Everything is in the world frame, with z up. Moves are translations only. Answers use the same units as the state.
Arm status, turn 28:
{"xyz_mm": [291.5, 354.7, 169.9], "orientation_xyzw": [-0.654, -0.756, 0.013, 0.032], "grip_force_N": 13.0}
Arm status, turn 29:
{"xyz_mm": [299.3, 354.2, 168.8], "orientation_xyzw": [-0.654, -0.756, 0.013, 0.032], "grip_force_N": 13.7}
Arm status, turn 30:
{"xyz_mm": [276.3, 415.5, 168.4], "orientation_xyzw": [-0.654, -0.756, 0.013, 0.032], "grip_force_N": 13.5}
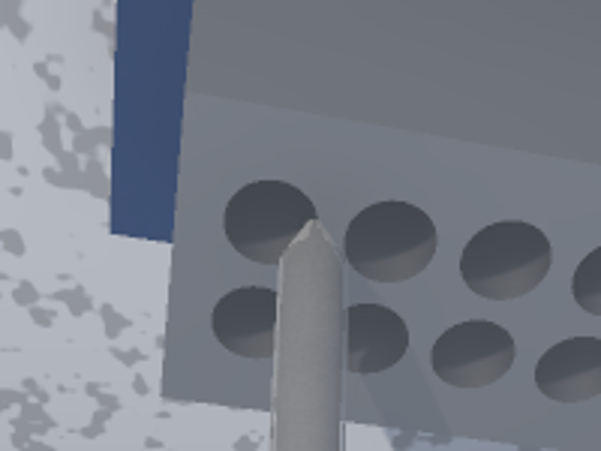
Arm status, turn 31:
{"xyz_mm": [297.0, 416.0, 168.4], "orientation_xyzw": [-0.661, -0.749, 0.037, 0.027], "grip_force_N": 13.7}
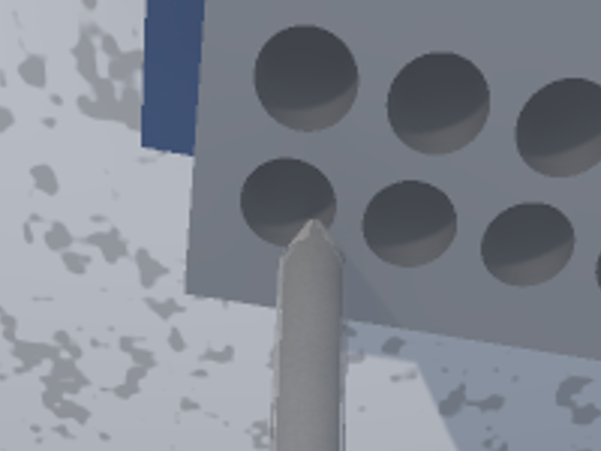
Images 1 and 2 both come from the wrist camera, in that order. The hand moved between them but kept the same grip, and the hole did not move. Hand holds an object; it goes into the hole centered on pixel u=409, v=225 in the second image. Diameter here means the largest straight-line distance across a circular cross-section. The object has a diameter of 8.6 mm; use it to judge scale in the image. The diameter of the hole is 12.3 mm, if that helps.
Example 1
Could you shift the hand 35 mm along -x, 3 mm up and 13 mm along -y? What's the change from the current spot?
[-35.0, -13.0, 3.0]
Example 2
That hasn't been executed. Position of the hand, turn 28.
[291.5, 354.7, 169.9]
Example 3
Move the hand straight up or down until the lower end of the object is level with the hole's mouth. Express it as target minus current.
[0.0, 0.0, -2.2]
